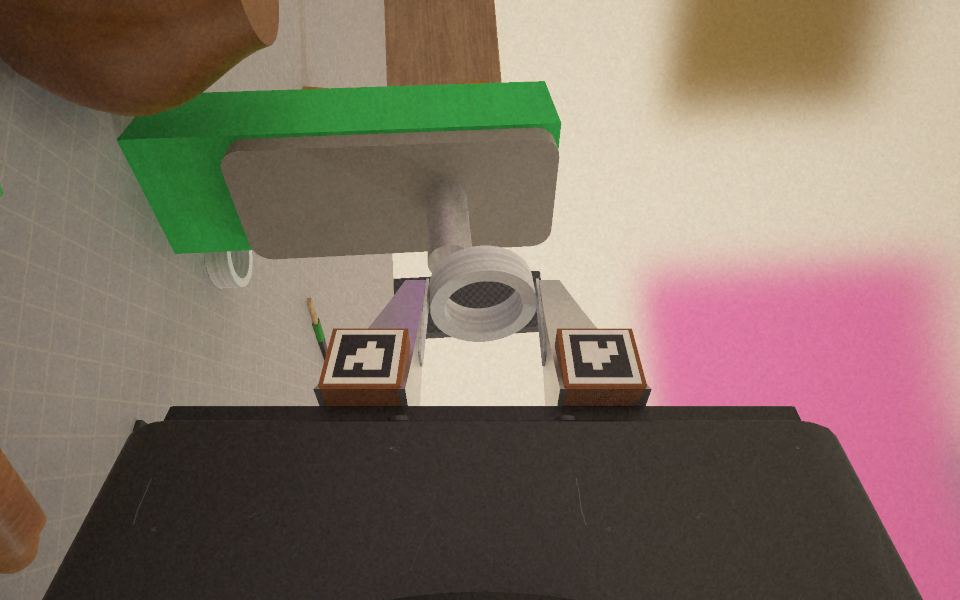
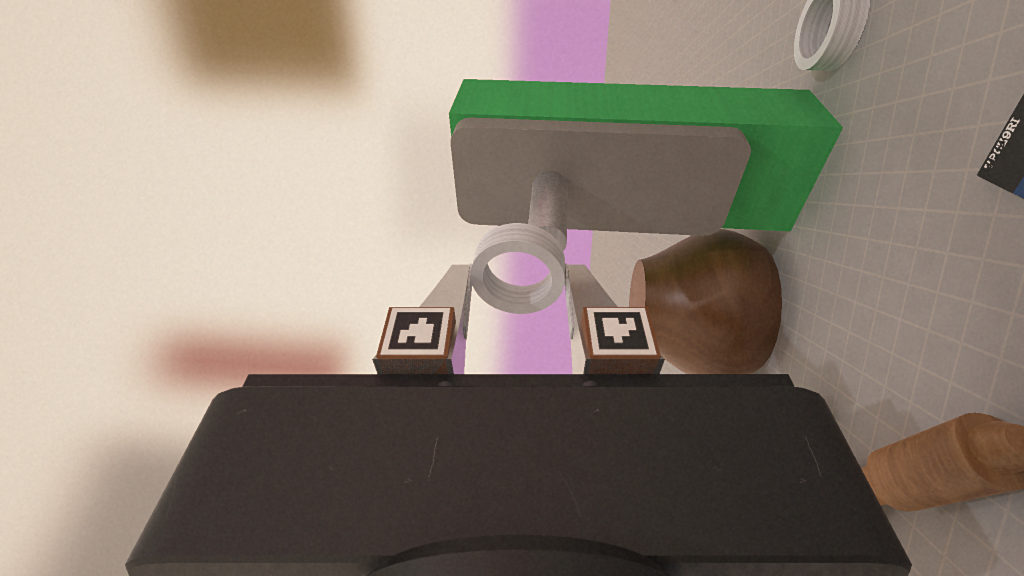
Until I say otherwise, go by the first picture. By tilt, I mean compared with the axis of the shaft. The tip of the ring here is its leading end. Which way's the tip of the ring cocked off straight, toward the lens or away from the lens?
Toward

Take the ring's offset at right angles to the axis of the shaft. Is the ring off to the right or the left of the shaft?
It's off to the right.

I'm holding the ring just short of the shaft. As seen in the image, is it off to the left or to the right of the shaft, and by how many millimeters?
To the right, 8.5 mm

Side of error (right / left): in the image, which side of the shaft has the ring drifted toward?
Right
